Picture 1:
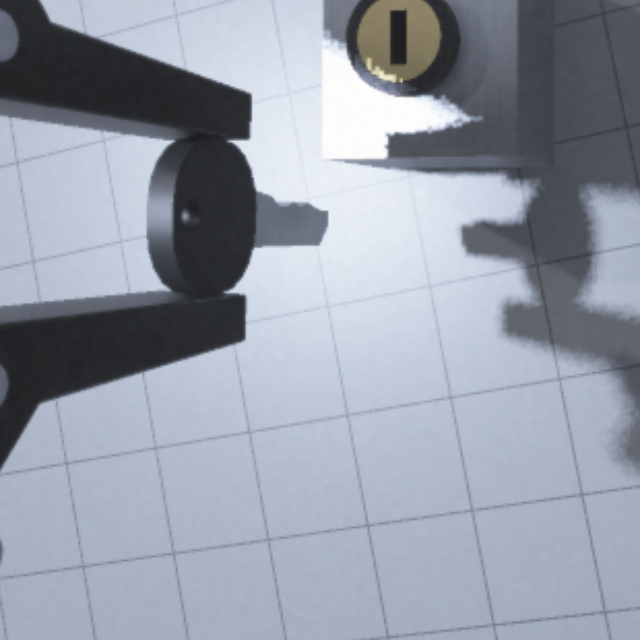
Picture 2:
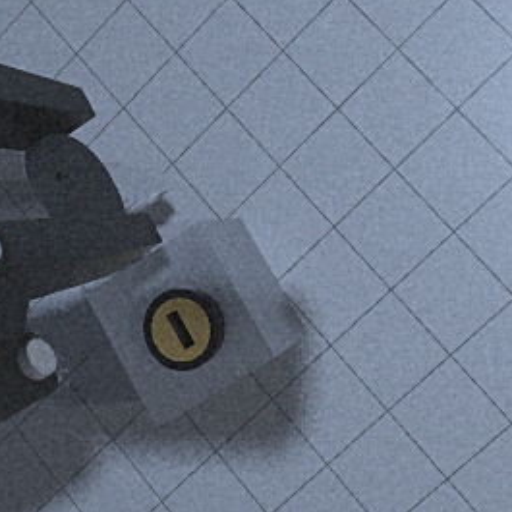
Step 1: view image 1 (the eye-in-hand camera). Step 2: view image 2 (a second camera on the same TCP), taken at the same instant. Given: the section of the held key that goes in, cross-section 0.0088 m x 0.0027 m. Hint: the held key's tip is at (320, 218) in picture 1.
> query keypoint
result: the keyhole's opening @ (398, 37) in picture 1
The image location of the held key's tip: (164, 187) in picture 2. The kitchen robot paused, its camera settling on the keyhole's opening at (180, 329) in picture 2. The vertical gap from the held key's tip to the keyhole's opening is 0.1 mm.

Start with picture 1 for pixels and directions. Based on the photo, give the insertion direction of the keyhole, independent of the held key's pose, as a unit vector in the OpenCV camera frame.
[0.23, 0.02, 0.97]
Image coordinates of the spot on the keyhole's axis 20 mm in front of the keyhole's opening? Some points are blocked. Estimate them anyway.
(349, 12)
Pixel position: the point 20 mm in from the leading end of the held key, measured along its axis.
(263, 217)
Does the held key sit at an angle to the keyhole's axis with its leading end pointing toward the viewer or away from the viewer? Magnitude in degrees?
0°
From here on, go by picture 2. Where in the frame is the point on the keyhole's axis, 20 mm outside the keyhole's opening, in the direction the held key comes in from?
(138, 347)
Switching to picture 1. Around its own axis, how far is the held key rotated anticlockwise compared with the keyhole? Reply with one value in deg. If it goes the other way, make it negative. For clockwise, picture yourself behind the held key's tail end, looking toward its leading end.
-1
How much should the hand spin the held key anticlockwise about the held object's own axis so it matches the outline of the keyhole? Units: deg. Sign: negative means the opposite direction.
1
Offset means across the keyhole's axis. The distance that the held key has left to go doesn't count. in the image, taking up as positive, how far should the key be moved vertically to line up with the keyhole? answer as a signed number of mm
+32.9 mm
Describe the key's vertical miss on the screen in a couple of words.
Too far down
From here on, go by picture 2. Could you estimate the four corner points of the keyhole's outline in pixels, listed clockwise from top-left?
(166, 315), (176, 309), (195, 343), (185, 350)
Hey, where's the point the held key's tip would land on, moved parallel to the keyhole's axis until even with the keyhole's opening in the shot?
(164, 187)
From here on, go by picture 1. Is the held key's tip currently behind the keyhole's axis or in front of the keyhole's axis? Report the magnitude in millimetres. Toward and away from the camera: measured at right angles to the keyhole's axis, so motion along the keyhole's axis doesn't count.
6.2 mm behind
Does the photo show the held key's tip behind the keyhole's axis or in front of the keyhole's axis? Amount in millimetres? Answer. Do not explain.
6.2 mm behind
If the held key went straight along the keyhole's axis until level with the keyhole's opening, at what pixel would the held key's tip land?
(321, 218)
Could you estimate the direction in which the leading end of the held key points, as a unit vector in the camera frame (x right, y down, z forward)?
[0.23, 0.02, 0.97]
